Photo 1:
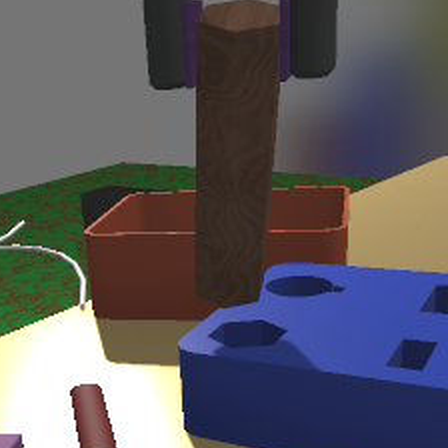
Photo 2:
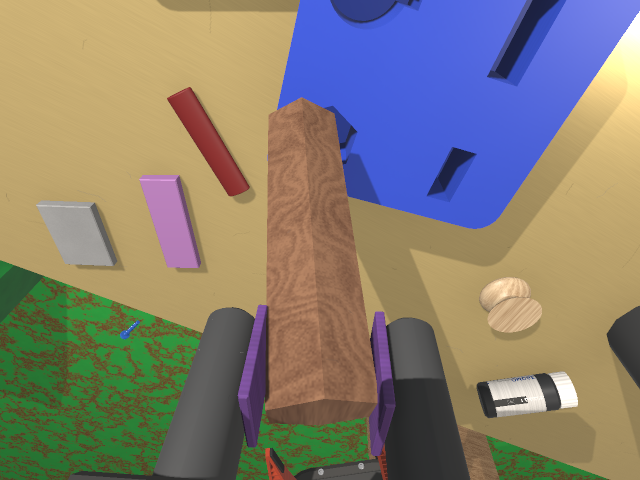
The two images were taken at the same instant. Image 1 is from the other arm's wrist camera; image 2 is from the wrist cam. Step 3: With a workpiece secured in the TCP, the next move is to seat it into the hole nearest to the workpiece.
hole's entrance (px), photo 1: (247, 333)
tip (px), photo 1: (229, 286)
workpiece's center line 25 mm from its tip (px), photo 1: (232, 234)
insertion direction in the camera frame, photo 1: [0.09, 0.91, 0.41]
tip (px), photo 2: (301, 129)
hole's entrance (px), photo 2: (322, 140)
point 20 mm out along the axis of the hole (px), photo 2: (321, 158)
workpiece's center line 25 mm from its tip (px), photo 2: (304, 173)
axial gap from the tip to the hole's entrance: 15.9 mm
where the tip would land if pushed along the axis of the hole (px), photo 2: (304, 116)
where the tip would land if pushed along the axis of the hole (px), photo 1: (230, 323)

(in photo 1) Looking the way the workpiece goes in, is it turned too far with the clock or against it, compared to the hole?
Against it

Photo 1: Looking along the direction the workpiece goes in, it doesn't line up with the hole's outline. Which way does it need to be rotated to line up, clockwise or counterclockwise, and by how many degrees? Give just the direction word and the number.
clockwise 14

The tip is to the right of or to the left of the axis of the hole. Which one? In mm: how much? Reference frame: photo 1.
6.5 mm left

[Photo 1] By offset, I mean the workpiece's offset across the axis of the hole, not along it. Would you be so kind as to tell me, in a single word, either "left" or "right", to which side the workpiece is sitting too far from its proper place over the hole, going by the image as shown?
left

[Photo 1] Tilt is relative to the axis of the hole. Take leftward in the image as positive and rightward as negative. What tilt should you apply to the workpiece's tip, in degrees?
-4°

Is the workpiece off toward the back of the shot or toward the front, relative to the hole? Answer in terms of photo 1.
Toward the back

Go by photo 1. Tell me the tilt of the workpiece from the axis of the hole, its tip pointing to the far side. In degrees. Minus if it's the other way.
19

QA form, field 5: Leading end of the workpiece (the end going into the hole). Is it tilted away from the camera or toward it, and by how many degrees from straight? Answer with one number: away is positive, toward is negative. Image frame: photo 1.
19°

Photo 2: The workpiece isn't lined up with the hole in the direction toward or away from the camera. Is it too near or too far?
Too near

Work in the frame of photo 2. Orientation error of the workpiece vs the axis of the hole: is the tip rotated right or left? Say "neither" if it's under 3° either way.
left

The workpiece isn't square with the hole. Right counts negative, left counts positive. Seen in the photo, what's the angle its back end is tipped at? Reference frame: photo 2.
-9°
